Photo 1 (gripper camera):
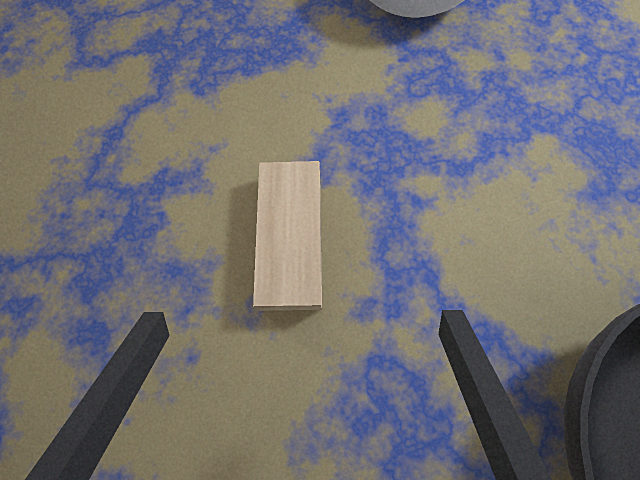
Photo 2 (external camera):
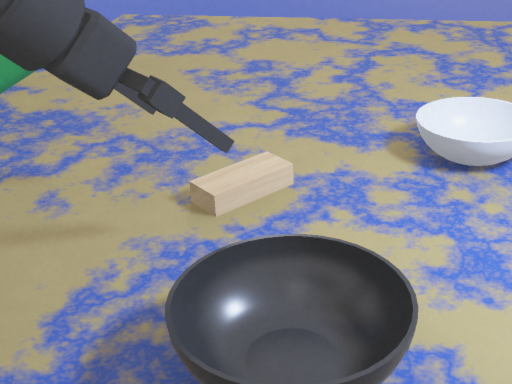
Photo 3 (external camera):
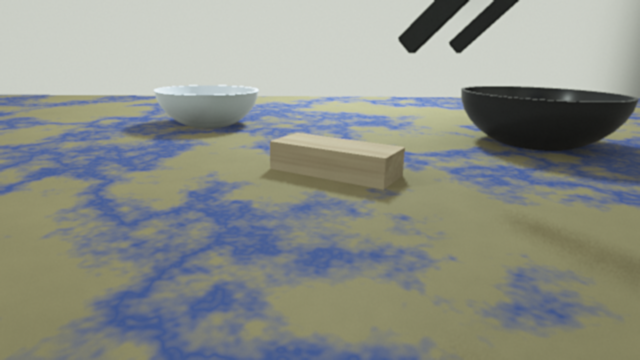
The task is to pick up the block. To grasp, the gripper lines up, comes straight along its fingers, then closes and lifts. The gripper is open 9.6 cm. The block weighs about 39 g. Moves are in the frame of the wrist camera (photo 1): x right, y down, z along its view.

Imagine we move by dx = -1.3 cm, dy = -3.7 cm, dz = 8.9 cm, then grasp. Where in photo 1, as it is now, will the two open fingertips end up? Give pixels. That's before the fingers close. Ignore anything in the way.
[208, 227] and [368, 225]

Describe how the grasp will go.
It's held firmly, and lifts cleanly.
